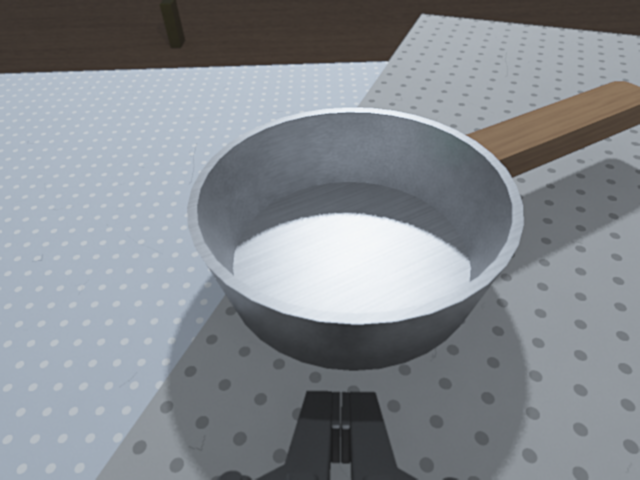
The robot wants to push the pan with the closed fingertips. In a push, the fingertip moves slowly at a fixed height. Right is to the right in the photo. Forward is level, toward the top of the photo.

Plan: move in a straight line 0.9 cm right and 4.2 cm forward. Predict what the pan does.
It slides along with almost no turn.
